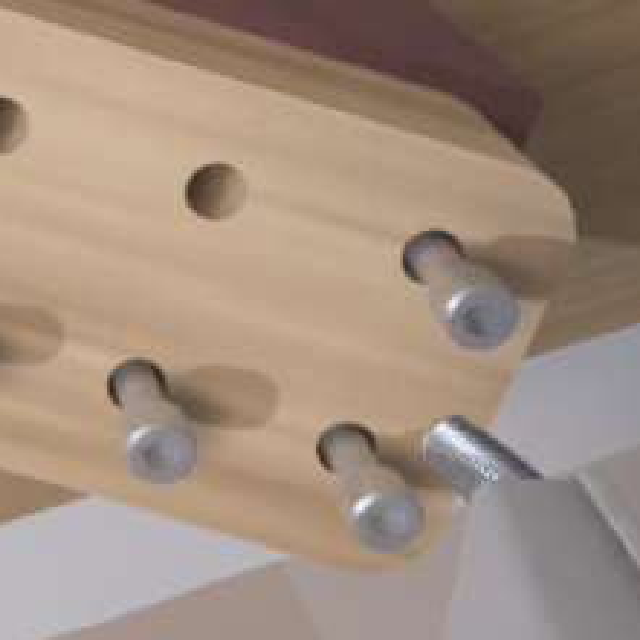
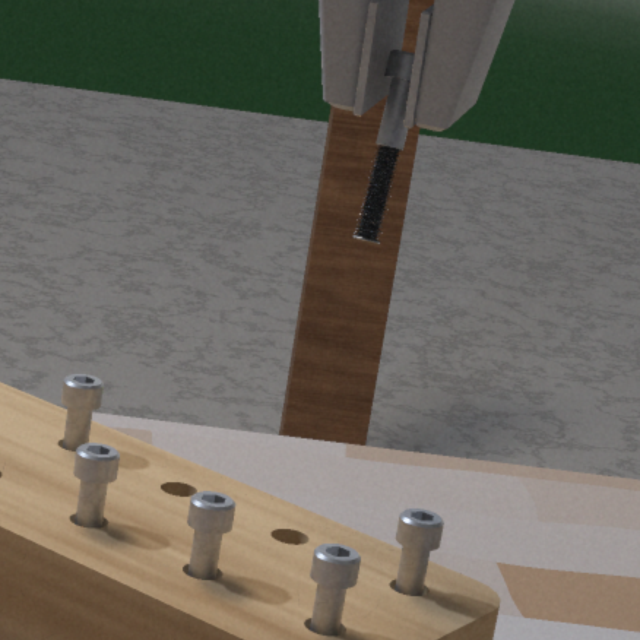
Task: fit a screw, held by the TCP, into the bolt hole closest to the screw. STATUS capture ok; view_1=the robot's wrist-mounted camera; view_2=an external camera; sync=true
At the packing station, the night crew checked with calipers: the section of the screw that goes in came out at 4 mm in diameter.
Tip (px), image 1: (453, 445)
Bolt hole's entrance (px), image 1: (216, 192)
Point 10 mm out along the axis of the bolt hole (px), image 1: (246, 244)
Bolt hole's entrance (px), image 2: (290, 536)
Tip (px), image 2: (366, 240)
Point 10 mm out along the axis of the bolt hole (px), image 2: (300, 472)
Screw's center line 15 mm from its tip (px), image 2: (392, 136)
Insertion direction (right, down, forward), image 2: [-0.14, 0.95, 0.28]
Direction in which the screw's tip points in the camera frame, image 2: [-0.24, 0.97, 0.07]
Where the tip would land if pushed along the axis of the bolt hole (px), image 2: (317, 531)
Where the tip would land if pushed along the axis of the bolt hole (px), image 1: (250, 145)
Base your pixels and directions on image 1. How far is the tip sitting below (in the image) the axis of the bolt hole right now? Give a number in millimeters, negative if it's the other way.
-4.6
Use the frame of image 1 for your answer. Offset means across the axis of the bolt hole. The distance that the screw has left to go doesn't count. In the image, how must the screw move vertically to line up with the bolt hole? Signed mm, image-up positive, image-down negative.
-4.6 mm
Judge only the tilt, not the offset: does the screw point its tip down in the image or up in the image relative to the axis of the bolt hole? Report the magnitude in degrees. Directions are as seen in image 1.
13° down
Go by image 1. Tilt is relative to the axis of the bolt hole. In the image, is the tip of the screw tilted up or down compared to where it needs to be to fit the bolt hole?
down
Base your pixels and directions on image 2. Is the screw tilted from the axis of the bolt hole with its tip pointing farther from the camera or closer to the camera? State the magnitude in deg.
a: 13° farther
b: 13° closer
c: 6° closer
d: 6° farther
b
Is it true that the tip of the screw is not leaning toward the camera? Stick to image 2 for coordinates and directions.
No
